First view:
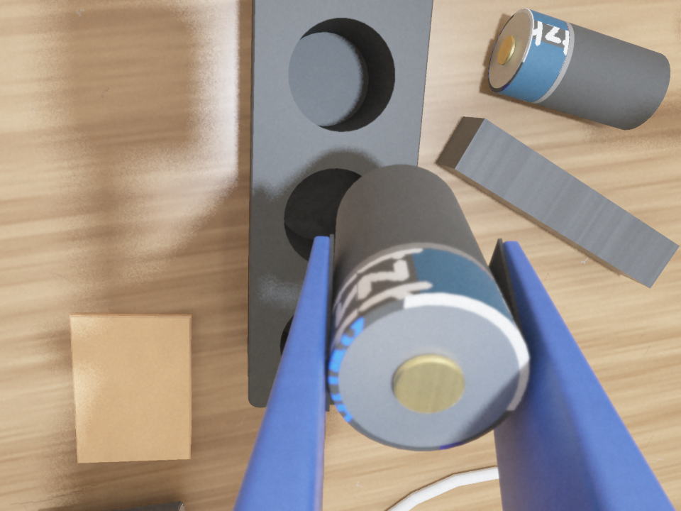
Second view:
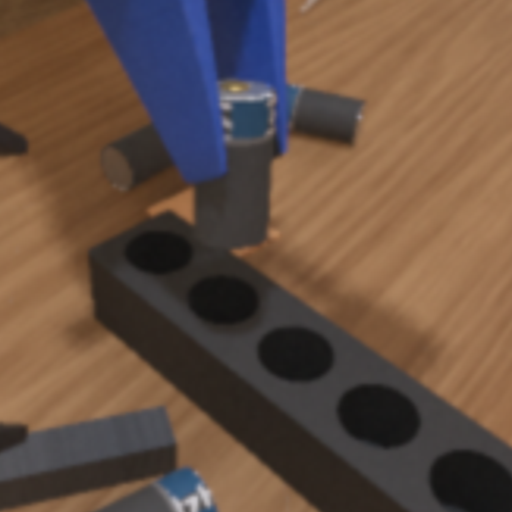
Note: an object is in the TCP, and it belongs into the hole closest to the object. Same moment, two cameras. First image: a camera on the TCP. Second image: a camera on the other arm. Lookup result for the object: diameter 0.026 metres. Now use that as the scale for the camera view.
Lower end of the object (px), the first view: (398, 223)
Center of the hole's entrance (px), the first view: (334, 219)
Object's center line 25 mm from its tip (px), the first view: (409, 283)
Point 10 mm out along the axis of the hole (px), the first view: (340, 227)
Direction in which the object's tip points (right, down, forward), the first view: [0.01, -0.46, 0.89]
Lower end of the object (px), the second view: (230, 235)
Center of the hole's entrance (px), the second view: (223, 299)
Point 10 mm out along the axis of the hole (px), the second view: (224, 280)
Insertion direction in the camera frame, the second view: [-0.04, 0.71, 0.70]
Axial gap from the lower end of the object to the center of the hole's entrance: 40.0 mm
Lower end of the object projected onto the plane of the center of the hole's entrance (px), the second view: (224, 317)
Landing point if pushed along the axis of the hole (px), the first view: (359, 192)
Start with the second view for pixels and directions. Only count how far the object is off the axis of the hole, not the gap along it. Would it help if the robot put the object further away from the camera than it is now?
Yes
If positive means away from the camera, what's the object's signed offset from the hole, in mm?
-10.3 mm
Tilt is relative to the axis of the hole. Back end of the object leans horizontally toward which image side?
Left
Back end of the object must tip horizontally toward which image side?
Right
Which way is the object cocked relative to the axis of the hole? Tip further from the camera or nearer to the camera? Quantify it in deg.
15 degrees nearer
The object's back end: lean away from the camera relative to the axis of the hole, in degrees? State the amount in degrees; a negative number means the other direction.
+15
